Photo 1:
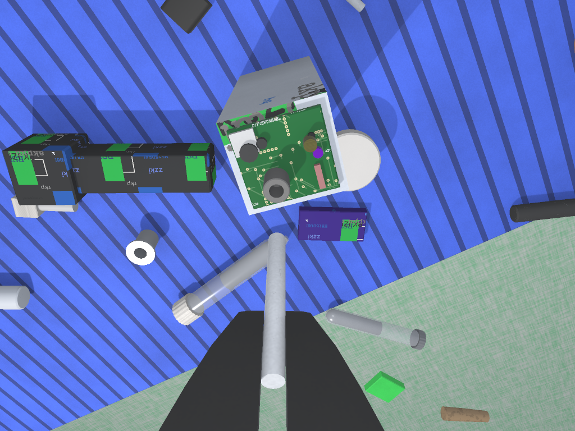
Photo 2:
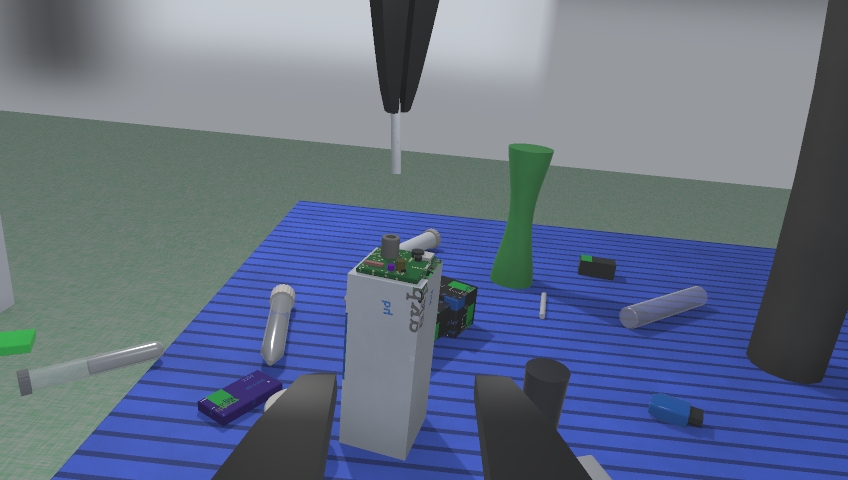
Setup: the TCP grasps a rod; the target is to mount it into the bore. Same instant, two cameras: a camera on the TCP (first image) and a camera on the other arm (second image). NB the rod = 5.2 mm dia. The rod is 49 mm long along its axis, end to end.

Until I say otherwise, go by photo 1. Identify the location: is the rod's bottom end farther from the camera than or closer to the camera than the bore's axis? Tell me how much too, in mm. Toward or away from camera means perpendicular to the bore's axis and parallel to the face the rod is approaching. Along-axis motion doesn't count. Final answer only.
0.6 mm closer

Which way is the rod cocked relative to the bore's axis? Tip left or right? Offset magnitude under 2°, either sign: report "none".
none

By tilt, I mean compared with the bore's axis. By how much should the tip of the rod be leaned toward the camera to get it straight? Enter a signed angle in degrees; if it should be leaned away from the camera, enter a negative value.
-6.5°

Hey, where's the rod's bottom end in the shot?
(276, 239)

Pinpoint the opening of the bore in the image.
(276, 191)

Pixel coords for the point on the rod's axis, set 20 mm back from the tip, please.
(275, 284)

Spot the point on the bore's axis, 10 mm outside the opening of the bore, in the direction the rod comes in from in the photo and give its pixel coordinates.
(276, 202)

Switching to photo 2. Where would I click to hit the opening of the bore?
(391, 236)

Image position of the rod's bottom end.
(396, 173)

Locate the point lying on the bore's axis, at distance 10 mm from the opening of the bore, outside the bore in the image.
(392, 220)

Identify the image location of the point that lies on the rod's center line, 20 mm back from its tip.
(395, 136)

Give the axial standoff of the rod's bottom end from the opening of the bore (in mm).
37.6

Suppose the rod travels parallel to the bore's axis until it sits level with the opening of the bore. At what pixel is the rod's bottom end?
(391, 237)

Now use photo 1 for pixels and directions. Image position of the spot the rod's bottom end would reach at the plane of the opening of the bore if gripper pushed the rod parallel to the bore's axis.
(277, 189)
